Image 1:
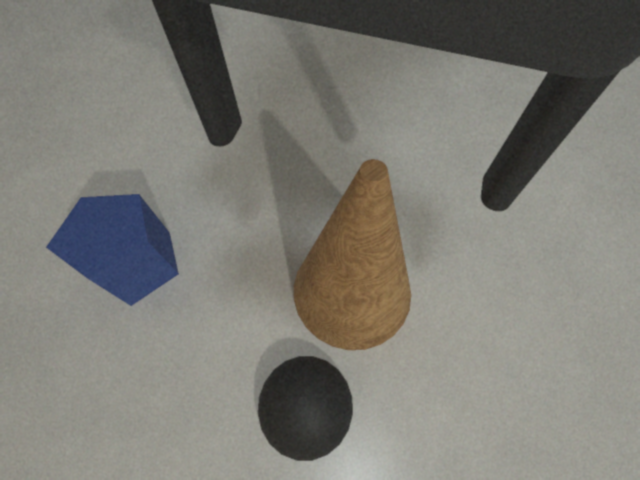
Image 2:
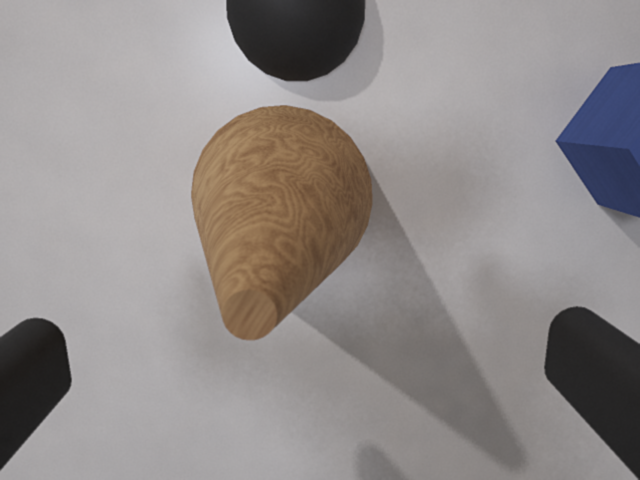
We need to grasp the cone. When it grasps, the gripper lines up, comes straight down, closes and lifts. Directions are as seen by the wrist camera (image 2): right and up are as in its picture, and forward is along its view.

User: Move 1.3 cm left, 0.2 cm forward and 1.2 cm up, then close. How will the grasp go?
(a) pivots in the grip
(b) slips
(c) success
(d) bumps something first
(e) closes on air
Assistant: c

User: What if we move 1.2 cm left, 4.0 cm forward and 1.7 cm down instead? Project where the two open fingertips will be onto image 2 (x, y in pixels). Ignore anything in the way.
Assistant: [100, 383] and [439, 375]
